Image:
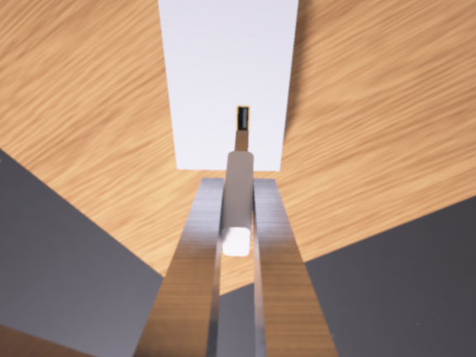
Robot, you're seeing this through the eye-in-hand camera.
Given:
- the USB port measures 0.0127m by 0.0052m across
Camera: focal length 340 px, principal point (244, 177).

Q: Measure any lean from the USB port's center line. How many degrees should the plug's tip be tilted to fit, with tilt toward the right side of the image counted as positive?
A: -2°
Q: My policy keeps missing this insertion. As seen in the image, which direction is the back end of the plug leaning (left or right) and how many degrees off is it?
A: Left, 2 degrees
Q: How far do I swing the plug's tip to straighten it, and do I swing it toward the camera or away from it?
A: 9°, away from the camera
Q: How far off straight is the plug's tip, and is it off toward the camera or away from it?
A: 9°, toward the camera
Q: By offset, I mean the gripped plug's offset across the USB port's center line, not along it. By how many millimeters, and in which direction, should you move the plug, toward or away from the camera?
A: 10.8 mm away from the camera
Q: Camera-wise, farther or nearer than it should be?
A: Nearer
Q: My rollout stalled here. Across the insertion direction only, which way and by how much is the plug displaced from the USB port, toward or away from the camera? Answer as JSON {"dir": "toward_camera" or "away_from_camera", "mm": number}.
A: {"dir": "toward_camera", "mm": 10.8}
